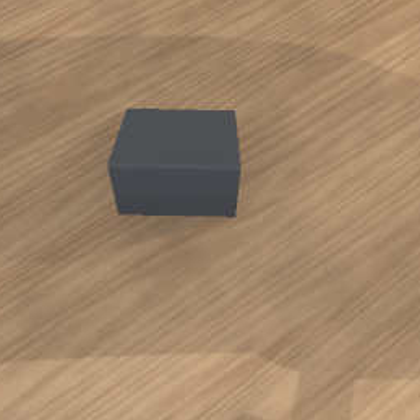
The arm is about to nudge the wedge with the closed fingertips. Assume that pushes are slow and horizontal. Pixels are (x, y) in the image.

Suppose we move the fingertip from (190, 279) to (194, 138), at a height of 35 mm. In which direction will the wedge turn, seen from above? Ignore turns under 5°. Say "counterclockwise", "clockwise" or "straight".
counterclockwise
